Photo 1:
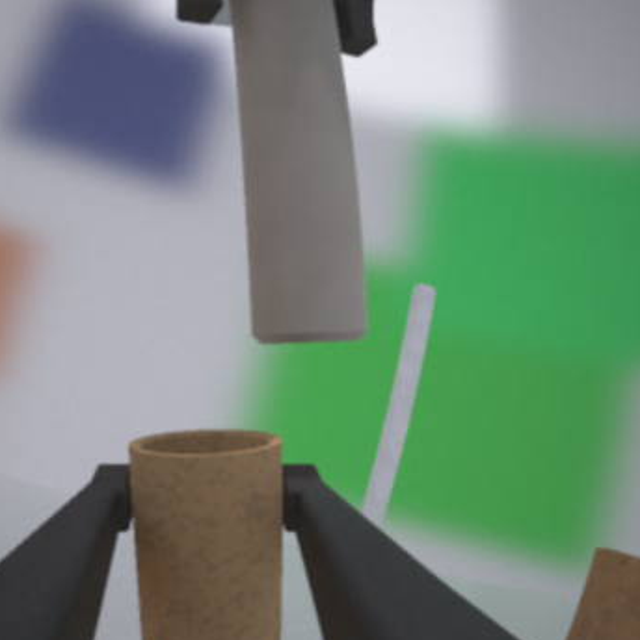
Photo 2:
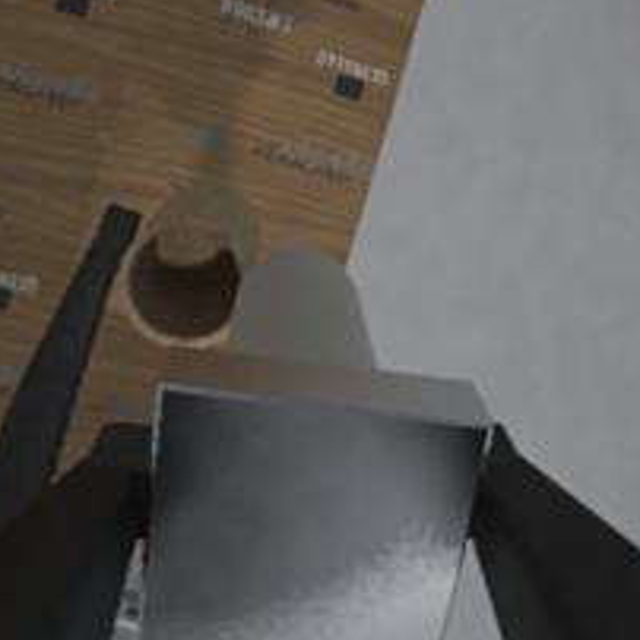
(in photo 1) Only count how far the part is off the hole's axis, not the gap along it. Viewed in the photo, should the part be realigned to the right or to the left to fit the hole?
Left
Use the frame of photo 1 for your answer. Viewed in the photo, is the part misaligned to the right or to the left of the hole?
Right
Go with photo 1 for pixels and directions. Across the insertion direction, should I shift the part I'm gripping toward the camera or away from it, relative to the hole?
I should shift it toward the camera.
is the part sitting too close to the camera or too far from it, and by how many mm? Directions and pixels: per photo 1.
too far from the camera, 11.6 mm
